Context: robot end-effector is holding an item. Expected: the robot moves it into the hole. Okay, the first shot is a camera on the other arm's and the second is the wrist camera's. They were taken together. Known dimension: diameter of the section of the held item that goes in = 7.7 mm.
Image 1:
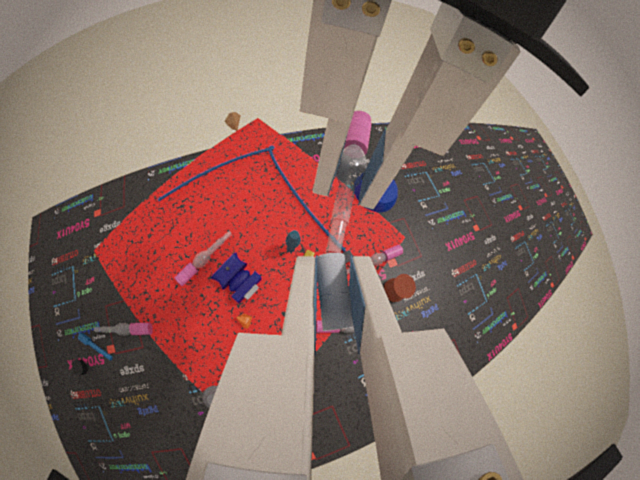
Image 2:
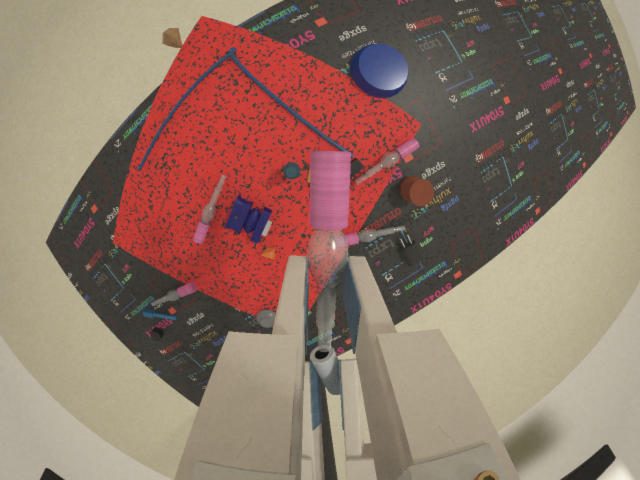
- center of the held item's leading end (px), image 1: [332, 253]
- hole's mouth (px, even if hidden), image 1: [329, 257]
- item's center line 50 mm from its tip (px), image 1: [348, 177]
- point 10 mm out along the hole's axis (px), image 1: [327, 238]
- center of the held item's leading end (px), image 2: [324, 347]
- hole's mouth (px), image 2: [321, 353]
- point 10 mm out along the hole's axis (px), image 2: [316, 342]
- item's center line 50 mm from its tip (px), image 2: [327, 273]
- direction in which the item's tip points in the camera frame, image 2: [-0.02, 0.94, 0.35]
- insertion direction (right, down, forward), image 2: [0.31, 0.88, 0.35]
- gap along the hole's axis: 2 mm
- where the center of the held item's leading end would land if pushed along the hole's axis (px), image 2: [325, 350]
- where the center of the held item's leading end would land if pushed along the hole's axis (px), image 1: [333, 258]
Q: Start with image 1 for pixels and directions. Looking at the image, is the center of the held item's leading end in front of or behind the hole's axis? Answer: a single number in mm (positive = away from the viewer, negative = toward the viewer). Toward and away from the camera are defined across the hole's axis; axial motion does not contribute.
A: 3
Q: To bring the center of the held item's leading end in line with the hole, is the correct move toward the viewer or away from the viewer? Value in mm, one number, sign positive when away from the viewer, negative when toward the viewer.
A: -3
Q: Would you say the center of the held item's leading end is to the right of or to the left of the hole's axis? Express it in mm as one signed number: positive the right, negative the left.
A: 2
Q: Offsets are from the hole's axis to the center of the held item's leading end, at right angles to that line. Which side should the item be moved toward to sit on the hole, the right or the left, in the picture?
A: left
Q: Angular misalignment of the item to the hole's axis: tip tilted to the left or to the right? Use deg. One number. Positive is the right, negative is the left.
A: -19
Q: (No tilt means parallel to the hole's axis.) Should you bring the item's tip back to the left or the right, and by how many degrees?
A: The right, 19°
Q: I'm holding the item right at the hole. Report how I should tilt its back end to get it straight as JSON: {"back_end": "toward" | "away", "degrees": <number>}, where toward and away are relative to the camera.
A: {"back_end": "toward", "degrees": 5}
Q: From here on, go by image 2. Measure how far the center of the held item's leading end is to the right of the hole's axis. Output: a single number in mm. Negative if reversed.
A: 3
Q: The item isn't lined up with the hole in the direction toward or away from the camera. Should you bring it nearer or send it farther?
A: Nearer
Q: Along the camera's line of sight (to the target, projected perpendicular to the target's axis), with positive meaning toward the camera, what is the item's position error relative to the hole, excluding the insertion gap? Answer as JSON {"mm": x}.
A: {"mm": -1}
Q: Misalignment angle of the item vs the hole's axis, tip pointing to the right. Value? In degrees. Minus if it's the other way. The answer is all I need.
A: -19
